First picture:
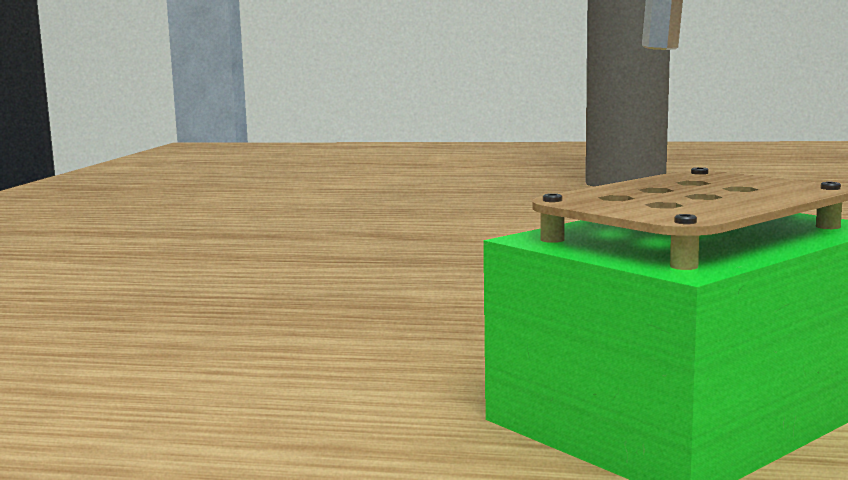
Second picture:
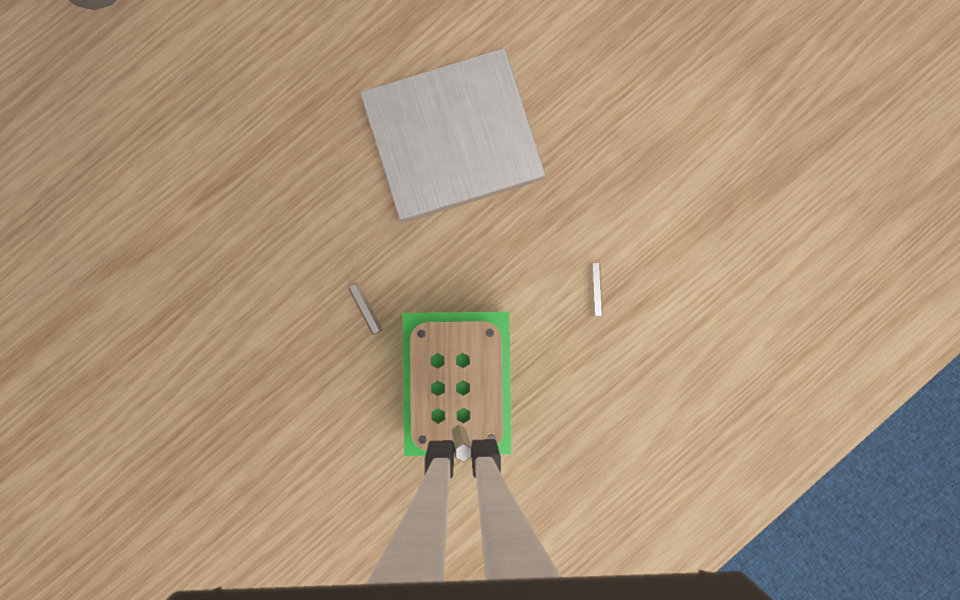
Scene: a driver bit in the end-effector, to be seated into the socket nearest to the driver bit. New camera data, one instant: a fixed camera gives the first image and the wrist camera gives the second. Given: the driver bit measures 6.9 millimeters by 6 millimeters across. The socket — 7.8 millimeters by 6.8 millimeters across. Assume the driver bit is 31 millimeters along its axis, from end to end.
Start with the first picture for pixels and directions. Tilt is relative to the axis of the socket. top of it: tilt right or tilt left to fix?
left
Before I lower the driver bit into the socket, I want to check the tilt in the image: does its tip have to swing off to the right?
Yes
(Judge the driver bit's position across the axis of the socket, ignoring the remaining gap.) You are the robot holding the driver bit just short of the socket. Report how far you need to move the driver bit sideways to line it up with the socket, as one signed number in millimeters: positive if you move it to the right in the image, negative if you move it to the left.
+1.6 mm
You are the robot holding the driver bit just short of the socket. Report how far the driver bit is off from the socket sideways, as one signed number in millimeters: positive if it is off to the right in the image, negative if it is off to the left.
-1.6 mm
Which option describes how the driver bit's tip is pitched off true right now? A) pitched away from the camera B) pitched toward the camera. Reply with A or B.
A
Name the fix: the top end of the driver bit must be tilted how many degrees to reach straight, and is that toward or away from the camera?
3 degrees away from the camera
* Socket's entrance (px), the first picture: (663, 205)
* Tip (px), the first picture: (659, 48)
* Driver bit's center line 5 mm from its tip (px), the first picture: (662, 21)
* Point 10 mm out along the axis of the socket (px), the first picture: (665, 155)
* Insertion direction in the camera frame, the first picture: [0.02, 0.98, 0.21]
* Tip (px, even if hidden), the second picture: (458, 432)
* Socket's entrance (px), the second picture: (463, 415)
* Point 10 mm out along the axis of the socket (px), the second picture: (462, 419)
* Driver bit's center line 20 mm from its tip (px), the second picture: (461, 445)
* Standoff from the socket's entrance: 30.6 mm
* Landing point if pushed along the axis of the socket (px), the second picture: (461, 417)
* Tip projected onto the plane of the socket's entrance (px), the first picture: (655, 205)
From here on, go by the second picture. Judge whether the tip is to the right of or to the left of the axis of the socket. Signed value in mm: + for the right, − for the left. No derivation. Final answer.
-1.2
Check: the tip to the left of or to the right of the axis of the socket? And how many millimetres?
Left, 1.2 mm
